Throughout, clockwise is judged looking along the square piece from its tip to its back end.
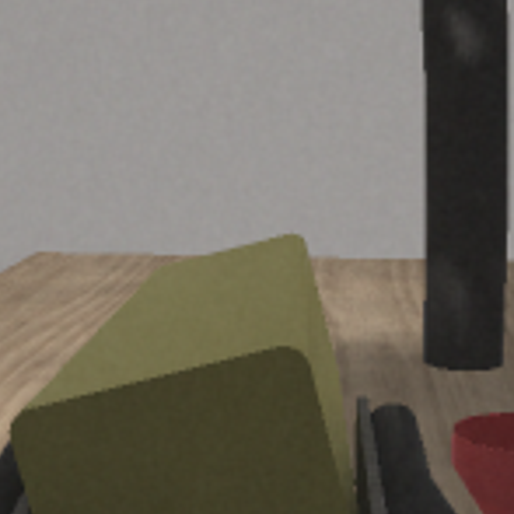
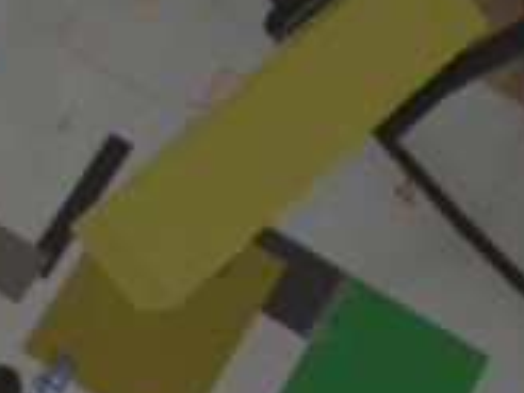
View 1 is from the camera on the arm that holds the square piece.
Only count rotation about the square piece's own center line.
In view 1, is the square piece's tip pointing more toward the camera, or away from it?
away

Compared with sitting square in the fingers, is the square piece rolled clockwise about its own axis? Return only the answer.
yes
